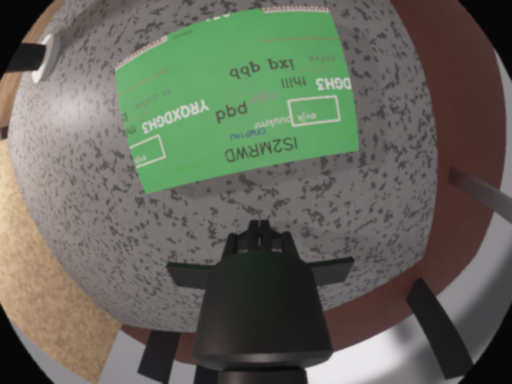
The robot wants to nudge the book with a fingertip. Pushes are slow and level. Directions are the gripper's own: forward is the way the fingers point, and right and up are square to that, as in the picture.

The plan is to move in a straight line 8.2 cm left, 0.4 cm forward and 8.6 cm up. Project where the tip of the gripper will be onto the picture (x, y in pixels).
(161, 139)

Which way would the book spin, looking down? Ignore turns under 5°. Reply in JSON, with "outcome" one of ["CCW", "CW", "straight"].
{"outcome": "CW"}
